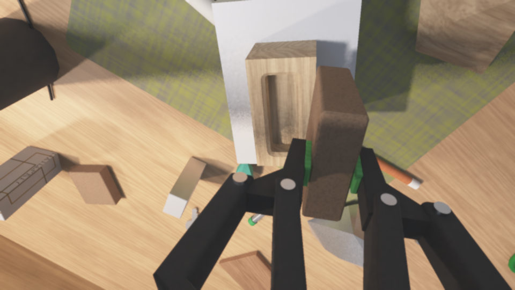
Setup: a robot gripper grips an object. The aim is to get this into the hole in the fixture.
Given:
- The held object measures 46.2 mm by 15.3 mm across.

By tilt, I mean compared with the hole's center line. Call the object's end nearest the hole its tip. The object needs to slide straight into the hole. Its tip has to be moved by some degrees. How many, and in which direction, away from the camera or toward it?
4 degrees, toward the camera.
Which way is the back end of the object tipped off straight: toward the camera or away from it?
The back end is tipped toward the camera.
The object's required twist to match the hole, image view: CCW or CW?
CCW
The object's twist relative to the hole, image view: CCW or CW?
CW
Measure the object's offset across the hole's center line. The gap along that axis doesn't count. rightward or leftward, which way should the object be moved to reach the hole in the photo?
leftward
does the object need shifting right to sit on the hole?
no
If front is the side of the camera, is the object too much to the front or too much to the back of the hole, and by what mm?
Too much to the front, 6.5 mm.
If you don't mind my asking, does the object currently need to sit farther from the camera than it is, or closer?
farther
